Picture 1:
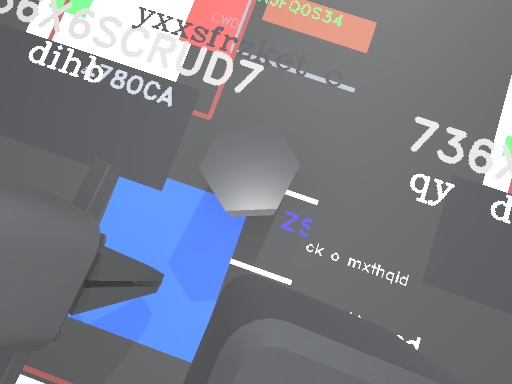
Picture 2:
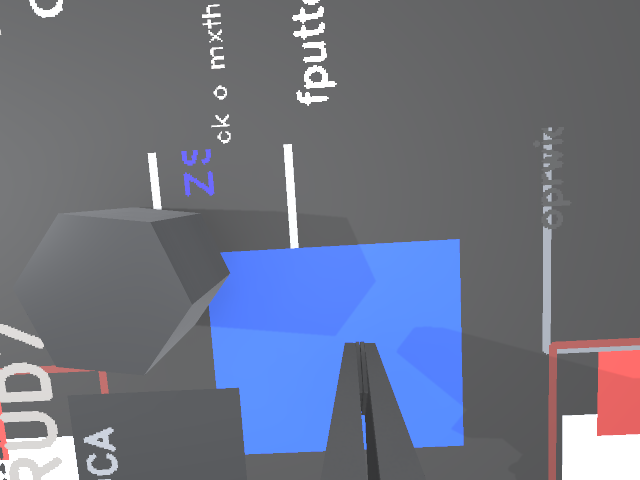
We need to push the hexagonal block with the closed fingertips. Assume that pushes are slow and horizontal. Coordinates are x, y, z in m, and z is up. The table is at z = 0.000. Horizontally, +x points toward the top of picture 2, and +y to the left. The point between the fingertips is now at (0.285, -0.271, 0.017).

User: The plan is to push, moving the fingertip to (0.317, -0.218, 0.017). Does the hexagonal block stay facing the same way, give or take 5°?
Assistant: No

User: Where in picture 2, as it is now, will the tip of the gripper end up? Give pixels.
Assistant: (190, 254)

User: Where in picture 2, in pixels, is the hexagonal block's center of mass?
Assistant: (138, 279)

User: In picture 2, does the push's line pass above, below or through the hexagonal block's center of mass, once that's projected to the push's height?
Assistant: Above it

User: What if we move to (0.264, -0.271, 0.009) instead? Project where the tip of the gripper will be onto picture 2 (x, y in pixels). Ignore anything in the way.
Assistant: (356, 404)
